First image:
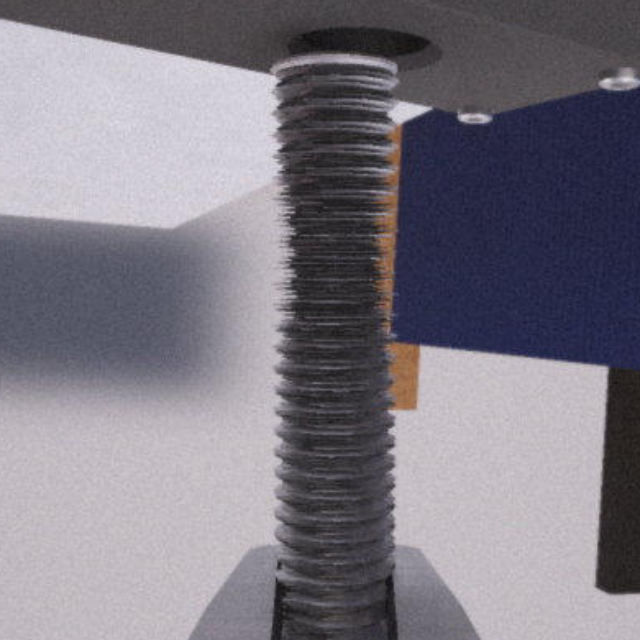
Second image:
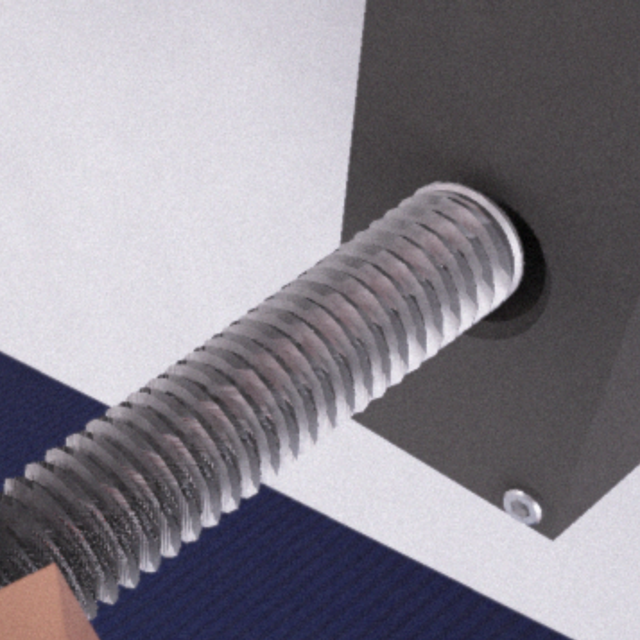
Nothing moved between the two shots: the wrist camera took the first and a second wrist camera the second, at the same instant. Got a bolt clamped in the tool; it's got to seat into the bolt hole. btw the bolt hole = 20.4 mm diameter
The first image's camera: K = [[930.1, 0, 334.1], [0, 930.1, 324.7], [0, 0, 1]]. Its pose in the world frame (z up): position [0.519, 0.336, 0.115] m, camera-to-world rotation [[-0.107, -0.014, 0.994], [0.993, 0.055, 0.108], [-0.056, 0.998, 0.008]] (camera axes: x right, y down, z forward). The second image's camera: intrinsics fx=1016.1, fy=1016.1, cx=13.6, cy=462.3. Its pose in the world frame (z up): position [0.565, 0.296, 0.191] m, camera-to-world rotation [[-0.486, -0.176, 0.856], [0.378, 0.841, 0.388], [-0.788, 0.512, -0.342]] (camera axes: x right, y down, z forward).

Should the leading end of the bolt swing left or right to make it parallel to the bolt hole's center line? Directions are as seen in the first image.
right

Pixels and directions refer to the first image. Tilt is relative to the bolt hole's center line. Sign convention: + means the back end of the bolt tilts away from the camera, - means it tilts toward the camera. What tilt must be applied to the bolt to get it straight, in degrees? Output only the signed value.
-3.9

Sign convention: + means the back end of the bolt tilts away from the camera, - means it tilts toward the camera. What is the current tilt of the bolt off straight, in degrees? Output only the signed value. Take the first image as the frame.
+3.9

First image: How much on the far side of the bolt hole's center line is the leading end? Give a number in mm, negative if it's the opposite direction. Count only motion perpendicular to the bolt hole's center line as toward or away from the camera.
-2.7

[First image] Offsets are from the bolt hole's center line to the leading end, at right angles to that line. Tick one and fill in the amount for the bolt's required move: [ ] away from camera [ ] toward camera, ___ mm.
Away from camera, 2.7 mm

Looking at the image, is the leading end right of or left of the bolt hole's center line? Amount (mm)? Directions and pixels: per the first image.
4.6 mm left

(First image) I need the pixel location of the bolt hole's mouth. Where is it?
(365, 51)

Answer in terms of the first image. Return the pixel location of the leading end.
(334, 64)

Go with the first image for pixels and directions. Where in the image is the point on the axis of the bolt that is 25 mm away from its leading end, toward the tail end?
(334, 227)

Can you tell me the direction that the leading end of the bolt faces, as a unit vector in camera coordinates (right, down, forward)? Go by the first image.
[0.00, -1.00, -0.07]

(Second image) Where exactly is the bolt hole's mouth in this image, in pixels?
(471, 265)

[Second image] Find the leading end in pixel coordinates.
(464, 243)

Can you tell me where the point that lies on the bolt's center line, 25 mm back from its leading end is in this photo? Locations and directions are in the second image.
(338, 335)

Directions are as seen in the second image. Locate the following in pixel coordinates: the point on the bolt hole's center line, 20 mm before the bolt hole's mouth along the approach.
(379, 330)

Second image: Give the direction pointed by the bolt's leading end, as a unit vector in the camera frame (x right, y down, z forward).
[0.79, -0.55, 0.26]

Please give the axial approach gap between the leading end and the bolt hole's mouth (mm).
2.9

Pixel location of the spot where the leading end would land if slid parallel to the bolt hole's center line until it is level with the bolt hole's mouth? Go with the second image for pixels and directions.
(477, 234)

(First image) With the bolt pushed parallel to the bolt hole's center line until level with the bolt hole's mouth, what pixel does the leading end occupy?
(335, 45)
